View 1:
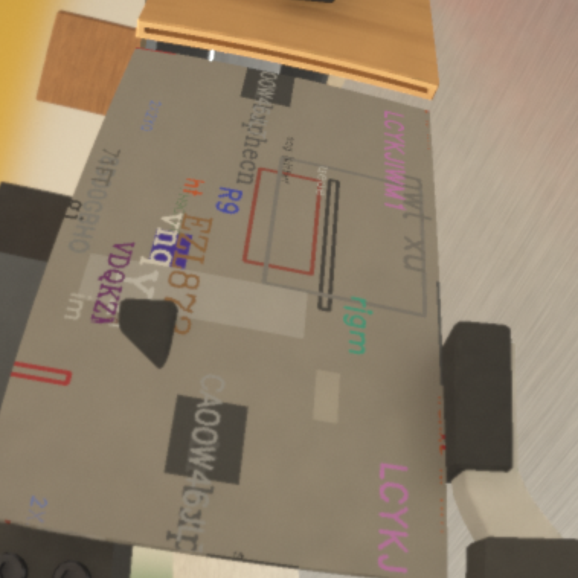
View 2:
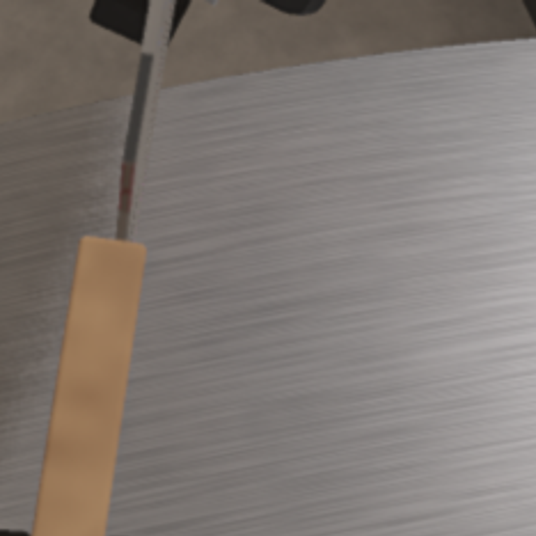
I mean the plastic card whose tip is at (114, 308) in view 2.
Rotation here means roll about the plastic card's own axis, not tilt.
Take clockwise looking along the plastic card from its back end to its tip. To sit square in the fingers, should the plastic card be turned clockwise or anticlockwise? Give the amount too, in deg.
anticlockwise, 11.2°
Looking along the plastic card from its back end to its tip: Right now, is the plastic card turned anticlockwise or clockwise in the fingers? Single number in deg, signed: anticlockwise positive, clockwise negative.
-11.2
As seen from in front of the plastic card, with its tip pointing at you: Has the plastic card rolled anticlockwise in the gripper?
yes
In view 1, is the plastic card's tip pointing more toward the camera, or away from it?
away
